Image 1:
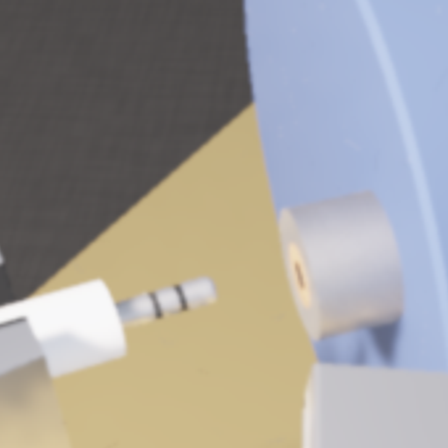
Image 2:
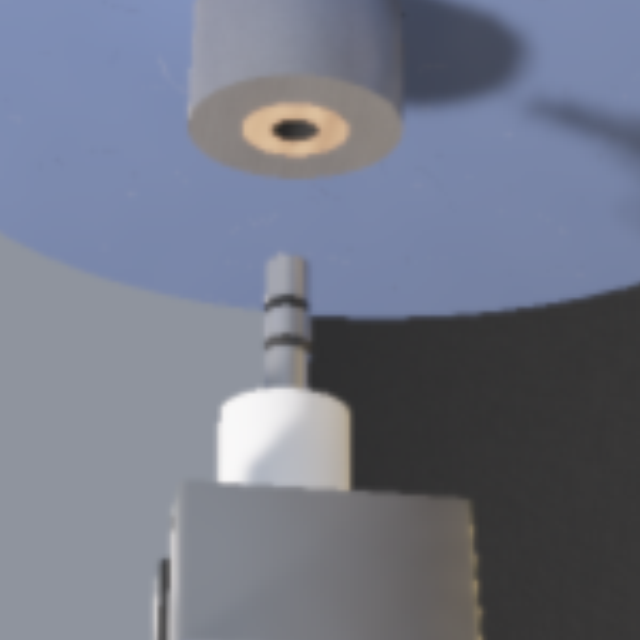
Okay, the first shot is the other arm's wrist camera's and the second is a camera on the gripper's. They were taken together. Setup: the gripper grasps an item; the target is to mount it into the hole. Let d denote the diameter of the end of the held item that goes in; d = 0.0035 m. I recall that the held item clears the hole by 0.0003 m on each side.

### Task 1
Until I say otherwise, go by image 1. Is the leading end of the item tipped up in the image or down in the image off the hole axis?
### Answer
Up
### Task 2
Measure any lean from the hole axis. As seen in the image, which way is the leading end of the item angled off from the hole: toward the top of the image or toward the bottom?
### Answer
top
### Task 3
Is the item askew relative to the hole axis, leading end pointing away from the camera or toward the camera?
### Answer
Away
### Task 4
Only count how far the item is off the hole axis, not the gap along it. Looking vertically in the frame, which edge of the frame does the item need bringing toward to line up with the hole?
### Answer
The bottom edge
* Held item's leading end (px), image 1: (213, 288)
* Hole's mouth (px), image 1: (299, 275)
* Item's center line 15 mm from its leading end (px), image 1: (104, 320)
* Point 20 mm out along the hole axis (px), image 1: (154, 310)
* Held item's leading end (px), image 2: (287, 260)
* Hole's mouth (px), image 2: (295, 130)
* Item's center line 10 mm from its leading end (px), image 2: (286, 369)
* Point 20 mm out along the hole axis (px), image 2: (290, 349)
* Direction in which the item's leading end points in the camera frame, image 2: [0.00, -0.97, 0.26]
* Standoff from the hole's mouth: 11.6 mm
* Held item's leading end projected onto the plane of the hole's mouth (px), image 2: (290, 137)
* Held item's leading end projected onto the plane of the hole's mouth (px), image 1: (296, 268)
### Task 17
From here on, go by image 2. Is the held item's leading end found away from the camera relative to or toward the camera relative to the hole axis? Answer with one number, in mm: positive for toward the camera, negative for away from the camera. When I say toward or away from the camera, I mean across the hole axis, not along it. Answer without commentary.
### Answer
-1.3
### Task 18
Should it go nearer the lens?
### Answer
Yes
